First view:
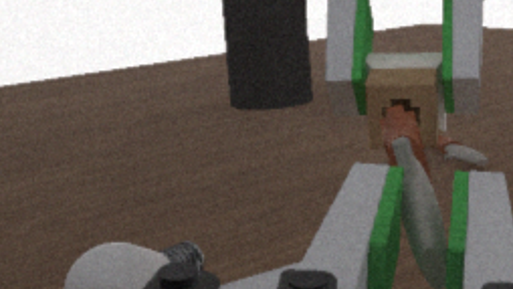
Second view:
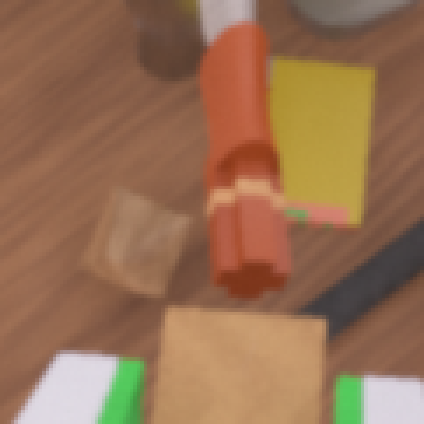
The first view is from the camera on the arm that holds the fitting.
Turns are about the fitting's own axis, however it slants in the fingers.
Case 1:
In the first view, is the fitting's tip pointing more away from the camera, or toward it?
Away

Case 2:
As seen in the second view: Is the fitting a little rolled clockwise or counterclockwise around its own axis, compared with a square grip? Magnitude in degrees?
18° clockwise

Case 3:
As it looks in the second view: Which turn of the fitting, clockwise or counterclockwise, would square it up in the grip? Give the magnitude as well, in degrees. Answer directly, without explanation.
18° counterclockwise

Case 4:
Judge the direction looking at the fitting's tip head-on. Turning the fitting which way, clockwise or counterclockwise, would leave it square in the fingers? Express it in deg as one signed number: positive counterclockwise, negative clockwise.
18
